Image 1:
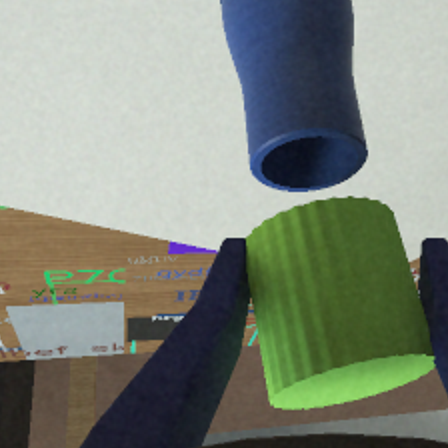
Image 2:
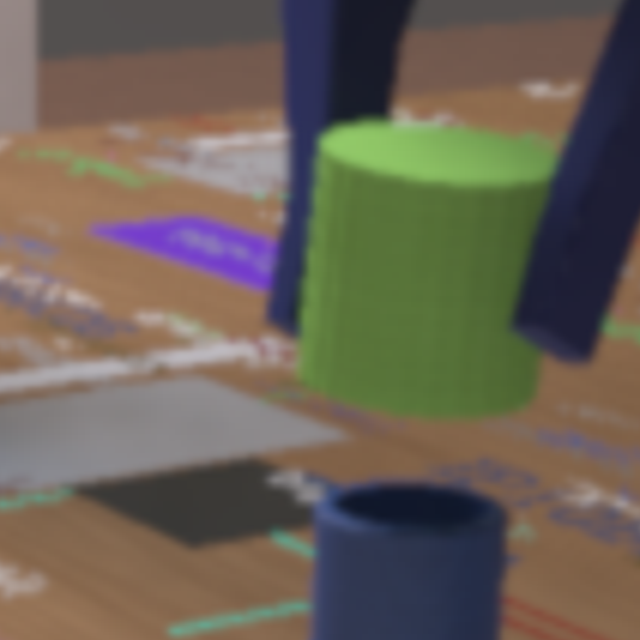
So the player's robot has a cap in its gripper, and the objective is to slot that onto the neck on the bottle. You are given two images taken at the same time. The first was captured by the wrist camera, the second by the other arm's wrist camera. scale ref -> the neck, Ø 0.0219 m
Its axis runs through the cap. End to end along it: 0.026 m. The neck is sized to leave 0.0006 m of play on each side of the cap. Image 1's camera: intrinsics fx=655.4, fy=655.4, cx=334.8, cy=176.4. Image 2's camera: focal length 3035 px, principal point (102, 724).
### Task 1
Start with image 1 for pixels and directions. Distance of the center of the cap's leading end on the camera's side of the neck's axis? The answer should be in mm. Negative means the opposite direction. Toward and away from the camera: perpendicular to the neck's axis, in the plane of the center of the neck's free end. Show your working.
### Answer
Image 1: leading end at (319, 235), neck at (309, 163)
Image 2: leading end at (416, 380), neck at (412, 505)
Let g be the gap along the axis, d the offset away from image 1's camera, and s the offset to the right in image 1
s ≈ -0.1 mm
In image 1 it looks 12.5 mm out along the axis: 0.86 g + 0.51 d = 12.5
In image 2 it looks 13.9 mm out along the axis: 0.96 g - 0.24 d - 0.16 s = 13.9
Solving: g = 14.5 mm, d = 0.1 mm
Final answer: -0.1
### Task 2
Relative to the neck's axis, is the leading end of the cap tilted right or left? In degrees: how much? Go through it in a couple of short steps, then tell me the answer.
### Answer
Leading end at (319, 235)
20 mm back along its center line: (346, 347)
If it were straight, that would be at (336, 349)
The difference has a component of 10.6 px right
At about 6.3 px/mm, that's 10.6 / 6.3 = 1.7 mm
Its tail end leans asin(1.7 / 20) = 5° that way, so its leading end points left
Final answer: 5 degrees left
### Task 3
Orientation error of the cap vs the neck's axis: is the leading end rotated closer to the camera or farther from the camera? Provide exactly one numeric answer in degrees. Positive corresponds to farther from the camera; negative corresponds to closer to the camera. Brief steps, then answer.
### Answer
Leading end at (319, 235)
20 mm back along its center line: (346, 347)
If it were straight, that would be at (336, 349)
The difference has a component of 0.3 px farther from the camera
At about 1.67 px/mm, that's 0.3 / 1.67 = 0.2 mm
Its tail end leans asin(0.2 / 20) = 1° that way, so its leading end points closer to the camera
Final answer: -1
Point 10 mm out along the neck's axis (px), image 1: (316, 211)
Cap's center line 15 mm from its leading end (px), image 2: (432, 249)
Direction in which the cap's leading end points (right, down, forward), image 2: [-0.07, 0.91, 0.41]
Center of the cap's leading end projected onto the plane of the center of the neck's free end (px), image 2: (410, 505)
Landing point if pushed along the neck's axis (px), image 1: (309, 164)
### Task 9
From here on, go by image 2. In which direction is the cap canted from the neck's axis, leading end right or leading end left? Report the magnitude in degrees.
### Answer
4 degrees left
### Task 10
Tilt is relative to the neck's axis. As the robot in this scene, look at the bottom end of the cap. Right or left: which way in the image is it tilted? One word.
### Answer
left
